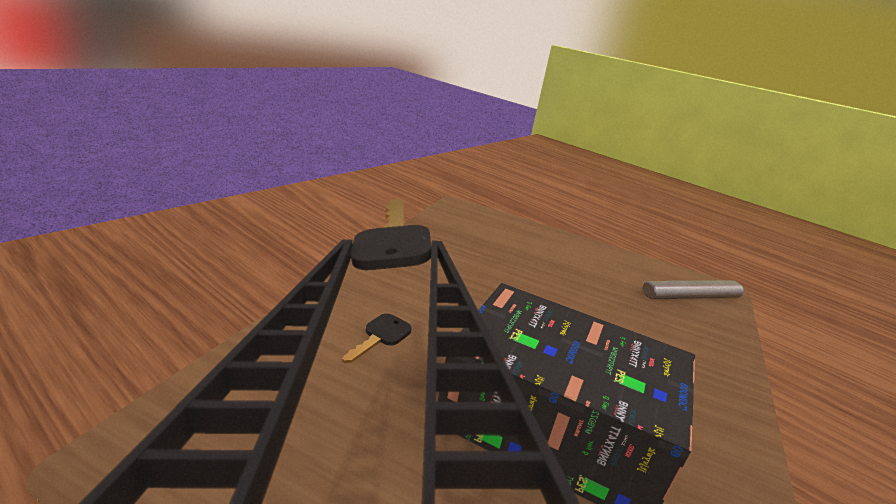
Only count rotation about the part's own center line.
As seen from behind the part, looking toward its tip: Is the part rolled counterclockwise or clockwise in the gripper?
counterclockwise
